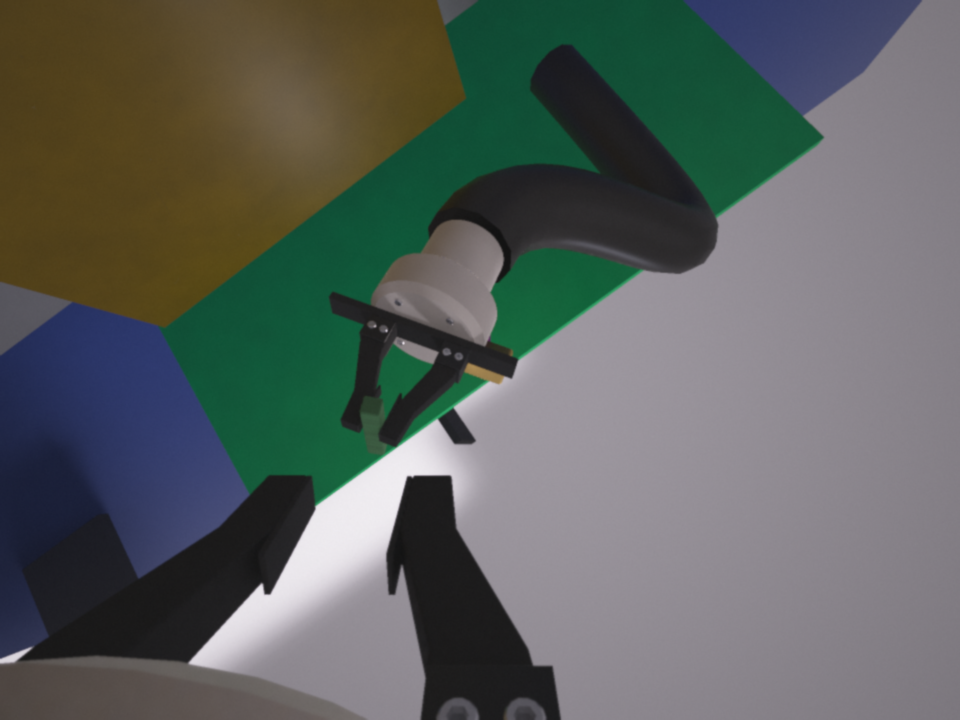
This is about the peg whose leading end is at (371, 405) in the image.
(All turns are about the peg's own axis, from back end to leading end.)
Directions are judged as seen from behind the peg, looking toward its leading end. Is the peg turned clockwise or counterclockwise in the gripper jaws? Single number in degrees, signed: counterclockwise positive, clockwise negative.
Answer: -12.9

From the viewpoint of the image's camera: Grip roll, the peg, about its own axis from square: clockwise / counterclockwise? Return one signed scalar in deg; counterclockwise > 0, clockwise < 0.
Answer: 12.9

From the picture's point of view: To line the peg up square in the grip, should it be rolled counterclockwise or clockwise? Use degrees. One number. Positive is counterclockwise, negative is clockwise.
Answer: -12.9

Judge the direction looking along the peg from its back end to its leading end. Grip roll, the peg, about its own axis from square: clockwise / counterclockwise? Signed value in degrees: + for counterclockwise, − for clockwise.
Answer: -12.9
